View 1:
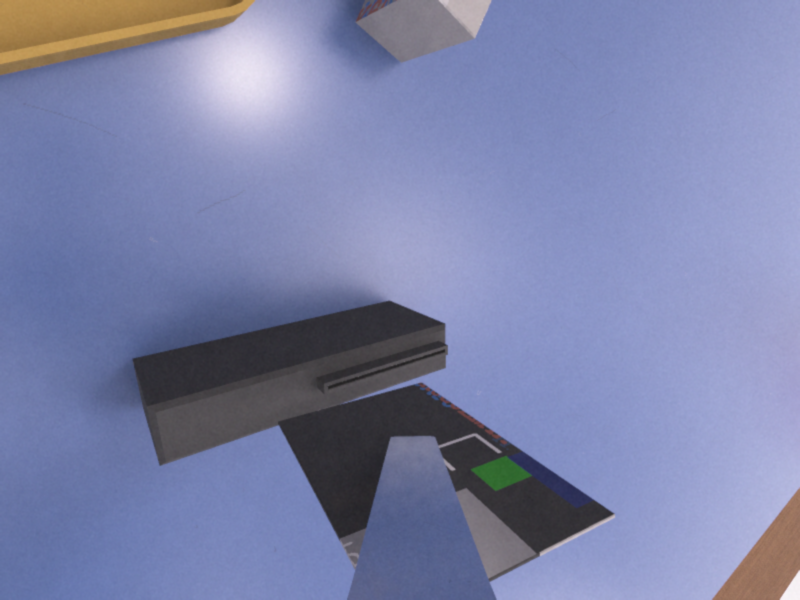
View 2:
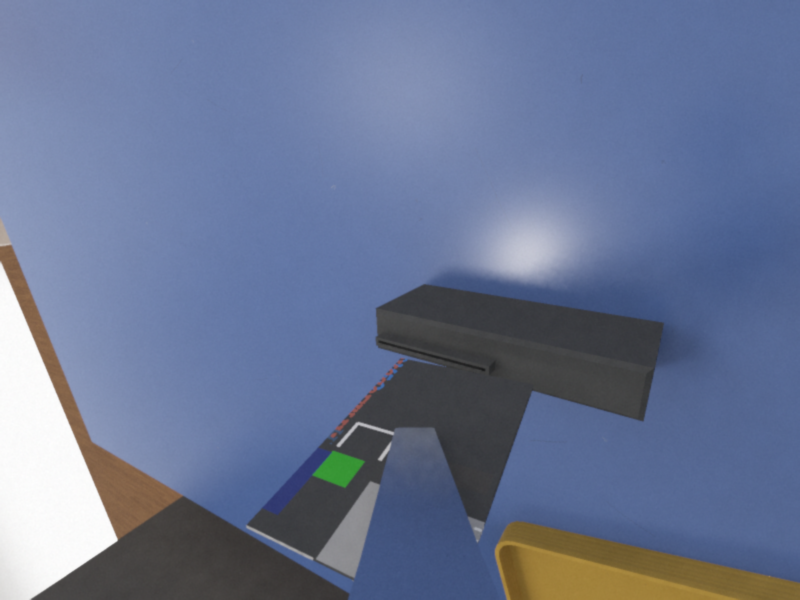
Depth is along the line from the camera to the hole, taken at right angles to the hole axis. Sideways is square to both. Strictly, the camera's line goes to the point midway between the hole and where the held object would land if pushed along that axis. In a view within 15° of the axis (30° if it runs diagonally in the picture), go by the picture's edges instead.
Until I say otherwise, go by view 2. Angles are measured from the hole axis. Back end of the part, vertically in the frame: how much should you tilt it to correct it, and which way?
8°, up
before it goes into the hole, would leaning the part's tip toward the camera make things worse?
no
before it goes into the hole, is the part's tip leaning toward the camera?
no
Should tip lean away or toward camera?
toward
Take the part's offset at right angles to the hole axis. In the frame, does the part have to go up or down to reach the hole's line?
It has to go up in the frame.
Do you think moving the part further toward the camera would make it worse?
Yes
